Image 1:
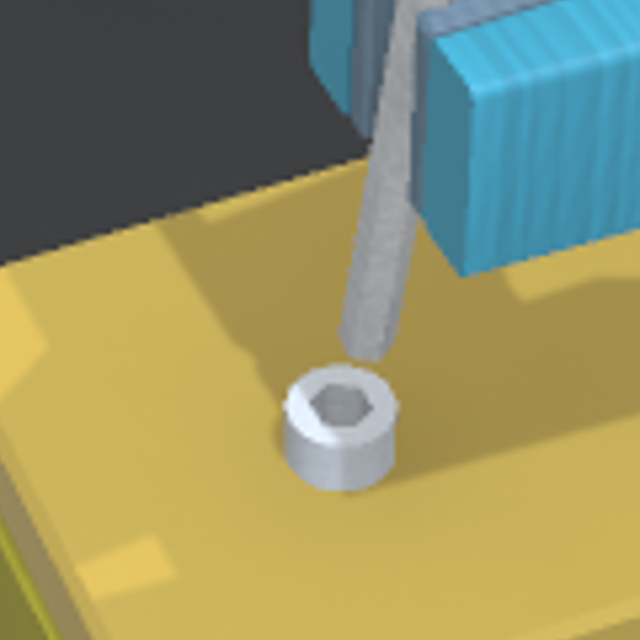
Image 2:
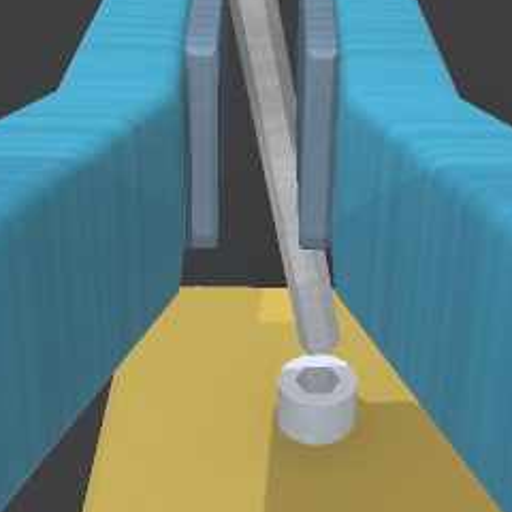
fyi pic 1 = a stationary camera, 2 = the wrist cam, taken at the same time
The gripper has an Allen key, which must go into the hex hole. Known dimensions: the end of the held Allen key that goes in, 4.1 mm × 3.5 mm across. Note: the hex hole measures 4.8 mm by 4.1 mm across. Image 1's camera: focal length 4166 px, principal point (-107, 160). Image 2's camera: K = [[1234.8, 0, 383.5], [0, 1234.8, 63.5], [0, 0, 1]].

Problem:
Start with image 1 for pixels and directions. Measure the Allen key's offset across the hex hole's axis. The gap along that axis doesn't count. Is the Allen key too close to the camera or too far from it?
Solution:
Too far

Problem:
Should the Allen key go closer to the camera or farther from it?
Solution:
Closer

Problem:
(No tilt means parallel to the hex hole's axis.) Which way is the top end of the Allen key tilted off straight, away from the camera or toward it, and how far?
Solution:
Toward the camera, 10 degrees

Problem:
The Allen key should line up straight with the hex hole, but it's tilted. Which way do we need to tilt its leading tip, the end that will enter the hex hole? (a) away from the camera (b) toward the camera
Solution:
b

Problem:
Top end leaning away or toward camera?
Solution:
toward

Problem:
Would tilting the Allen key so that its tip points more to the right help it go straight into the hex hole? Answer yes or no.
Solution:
yes

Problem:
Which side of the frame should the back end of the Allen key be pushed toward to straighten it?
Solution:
Left

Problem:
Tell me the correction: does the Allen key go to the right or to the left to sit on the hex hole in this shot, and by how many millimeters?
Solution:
To the left, 1.7 millimeters

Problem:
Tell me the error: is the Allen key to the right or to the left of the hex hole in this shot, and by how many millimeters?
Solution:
To the right, 1.7 millimeters
